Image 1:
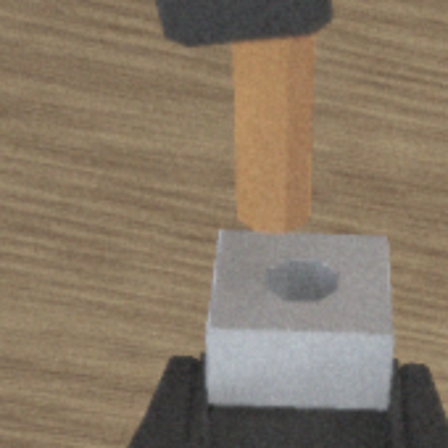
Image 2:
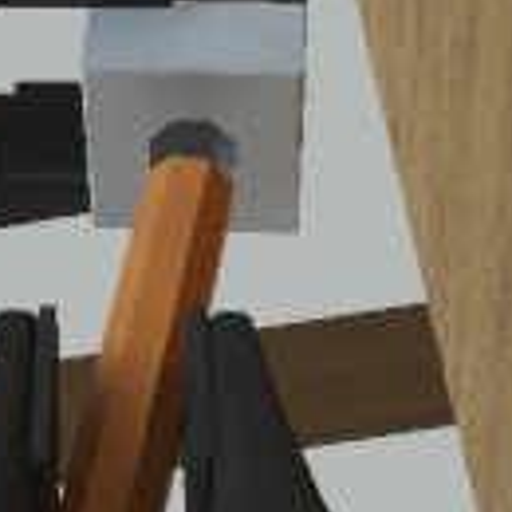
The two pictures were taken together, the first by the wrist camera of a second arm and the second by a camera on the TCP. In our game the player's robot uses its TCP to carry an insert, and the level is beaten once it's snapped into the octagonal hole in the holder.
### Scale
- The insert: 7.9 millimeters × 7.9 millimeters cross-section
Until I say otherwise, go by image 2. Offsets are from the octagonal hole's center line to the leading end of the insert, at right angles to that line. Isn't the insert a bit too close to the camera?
Yes

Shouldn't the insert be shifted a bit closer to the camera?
No

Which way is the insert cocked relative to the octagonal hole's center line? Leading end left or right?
right

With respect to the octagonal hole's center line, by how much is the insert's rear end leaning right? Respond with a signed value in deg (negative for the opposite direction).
-5

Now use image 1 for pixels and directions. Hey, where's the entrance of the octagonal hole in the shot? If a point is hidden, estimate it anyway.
[302, 279]

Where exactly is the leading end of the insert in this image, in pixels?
[273, 214]

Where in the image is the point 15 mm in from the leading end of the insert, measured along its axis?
[274, 97]

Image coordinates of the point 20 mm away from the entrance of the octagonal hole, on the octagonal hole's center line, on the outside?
[307, 123]

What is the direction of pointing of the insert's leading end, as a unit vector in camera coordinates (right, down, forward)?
[-0.04, 0.71, 0.71]

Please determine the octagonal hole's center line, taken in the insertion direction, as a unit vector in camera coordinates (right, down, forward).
[-0.04, 0.77, 0.64]

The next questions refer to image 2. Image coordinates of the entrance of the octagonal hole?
[192, 155]

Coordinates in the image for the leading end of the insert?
[191, 186]

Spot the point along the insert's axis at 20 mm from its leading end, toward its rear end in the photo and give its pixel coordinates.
[153, 341]

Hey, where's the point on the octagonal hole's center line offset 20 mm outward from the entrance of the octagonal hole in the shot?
[176, 302]

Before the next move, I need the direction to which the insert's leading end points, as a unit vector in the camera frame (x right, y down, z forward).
[0.16, -0.73, 0.67]

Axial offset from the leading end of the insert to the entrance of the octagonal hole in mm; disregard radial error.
8.3 mm

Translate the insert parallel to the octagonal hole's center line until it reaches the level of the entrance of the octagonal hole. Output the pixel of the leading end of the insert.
[197, 127]

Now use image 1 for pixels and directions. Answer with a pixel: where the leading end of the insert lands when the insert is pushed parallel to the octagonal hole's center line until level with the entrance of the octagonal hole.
[272, 276]
